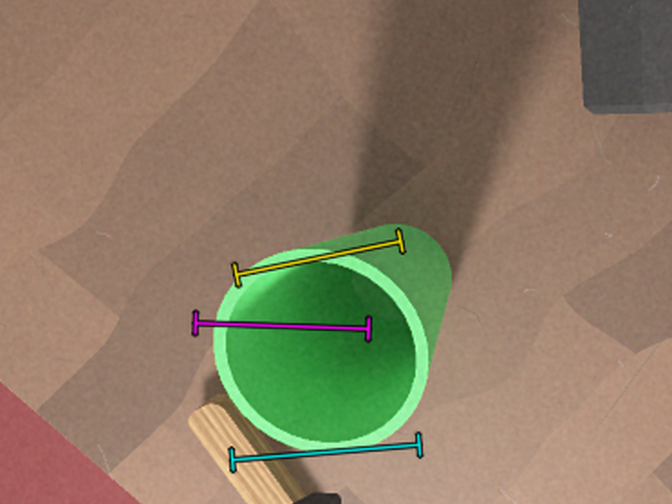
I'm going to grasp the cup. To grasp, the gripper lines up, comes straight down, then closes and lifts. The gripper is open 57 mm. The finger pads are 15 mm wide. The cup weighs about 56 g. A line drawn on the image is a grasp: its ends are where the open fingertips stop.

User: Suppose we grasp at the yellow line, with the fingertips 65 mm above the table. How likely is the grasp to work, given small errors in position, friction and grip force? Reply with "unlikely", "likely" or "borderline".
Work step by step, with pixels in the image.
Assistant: Open fingertips: (236, 274) and (400, 241)
Way in: a finger hits the cup at (384, 284).
Answer: unlikely
